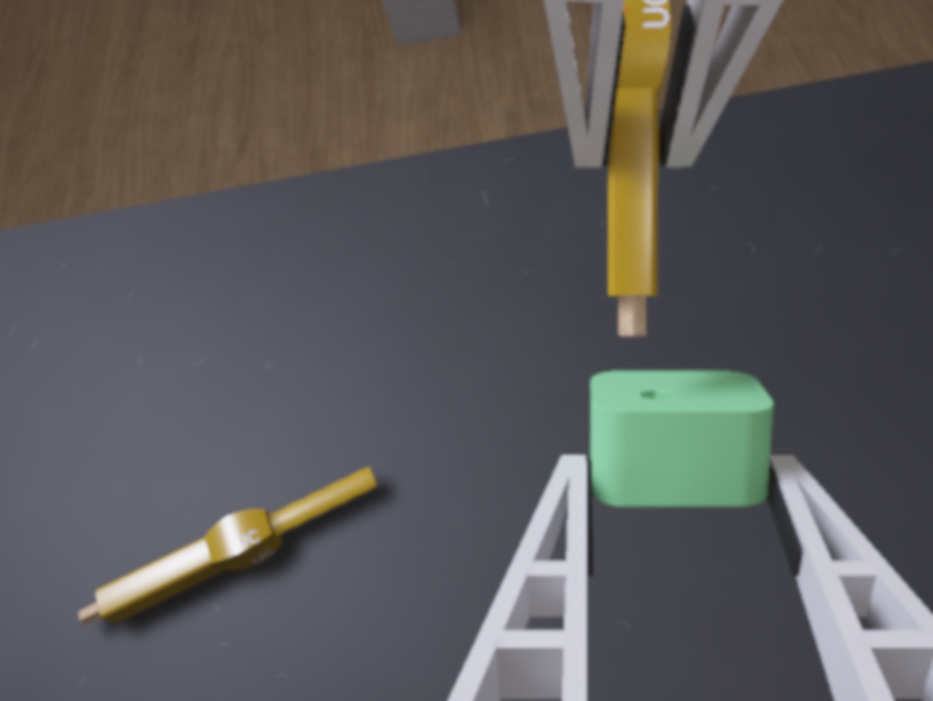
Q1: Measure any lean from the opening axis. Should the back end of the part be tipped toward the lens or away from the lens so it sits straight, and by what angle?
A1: Toward the lens, 12.1°
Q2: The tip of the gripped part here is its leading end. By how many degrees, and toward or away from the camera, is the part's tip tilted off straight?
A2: 12.1 degrees, toward the camera.
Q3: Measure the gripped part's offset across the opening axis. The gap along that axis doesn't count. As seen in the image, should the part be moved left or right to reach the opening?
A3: Right
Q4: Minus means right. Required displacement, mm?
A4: -4 mm
